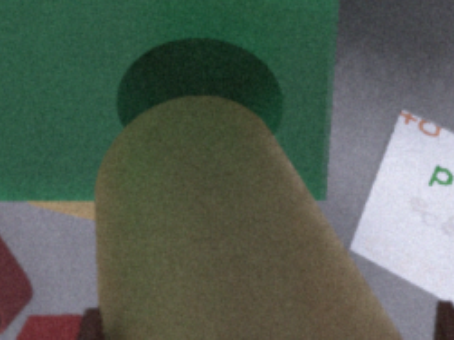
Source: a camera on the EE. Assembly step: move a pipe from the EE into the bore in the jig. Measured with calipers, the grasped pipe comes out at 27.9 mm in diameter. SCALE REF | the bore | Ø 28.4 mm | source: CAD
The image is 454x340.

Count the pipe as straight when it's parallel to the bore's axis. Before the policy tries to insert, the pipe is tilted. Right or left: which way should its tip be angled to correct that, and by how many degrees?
Right, 12 degrees

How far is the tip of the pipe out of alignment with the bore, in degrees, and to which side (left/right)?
12 degrees, left

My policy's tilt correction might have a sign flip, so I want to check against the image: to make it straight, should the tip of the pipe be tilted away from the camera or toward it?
The tip should be tilted toward the camera.
